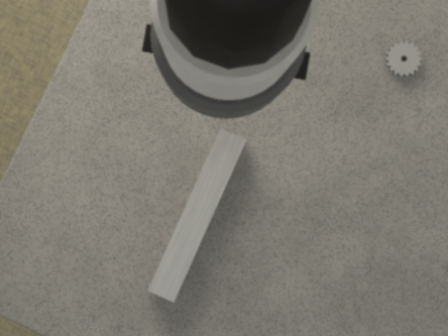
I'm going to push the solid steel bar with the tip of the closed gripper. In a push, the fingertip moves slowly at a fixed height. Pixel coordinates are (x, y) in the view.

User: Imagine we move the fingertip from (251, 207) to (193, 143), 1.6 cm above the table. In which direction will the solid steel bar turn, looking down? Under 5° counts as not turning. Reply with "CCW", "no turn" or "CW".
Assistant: CCW
